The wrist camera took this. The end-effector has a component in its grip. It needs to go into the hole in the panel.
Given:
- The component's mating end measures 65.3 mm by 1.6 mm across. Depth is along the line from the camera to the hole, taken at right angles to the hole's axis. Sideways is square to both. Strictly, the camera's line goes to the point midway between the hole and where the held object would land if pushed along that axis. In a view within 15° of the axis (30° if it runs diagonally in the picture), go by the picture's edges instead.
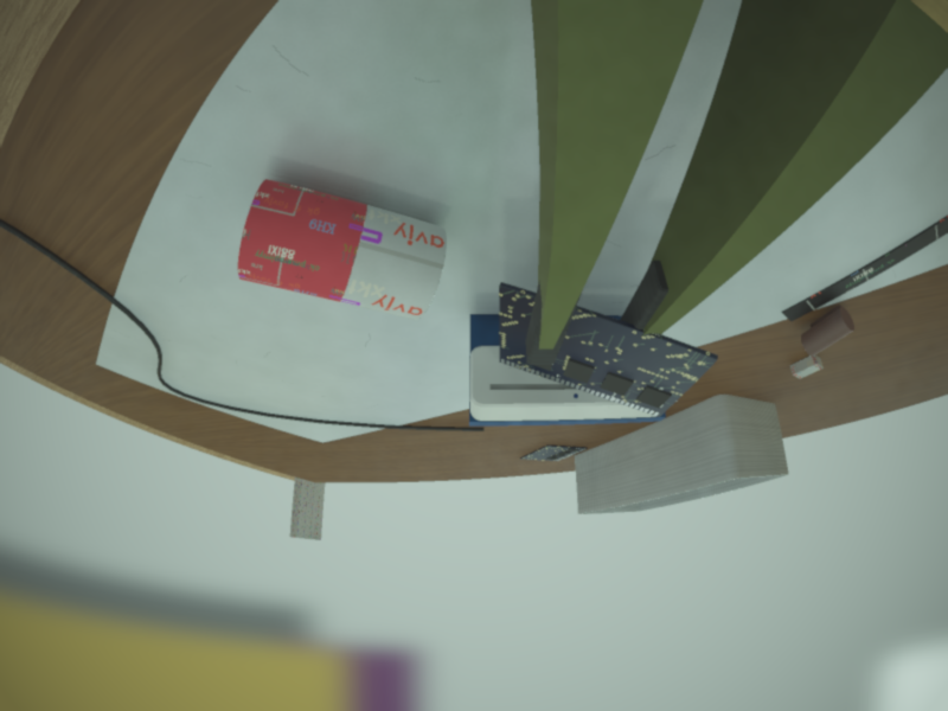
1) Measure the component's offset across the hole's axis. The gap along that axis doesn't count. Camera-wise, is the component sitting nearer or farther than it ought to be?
nearer
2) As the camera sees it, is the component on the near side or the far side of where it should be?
the near side
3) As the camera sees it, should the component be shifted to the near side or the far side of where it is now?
the far side
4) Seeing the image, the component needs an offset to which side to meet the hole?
The left
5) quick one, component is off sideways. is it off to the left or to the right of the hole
to the right
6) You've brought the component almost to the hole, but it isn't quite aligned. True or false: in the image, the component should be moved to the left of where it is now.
True
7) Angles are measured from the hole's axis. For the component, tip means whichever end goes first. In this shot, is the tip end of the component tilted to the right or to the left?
It's tilted to the right.
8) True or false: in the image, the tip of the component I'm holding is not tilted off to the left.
True
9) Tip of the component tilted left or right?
Right
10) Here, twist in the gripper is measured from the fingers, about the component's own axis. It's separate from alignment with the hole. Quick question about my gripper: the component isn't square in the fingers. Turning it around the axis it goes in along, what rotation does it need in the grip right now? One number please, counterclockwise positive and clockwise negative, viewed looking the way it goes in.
22.4°
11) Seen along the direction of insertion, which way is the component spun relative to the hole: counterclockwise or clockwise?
It's spun clockwise.
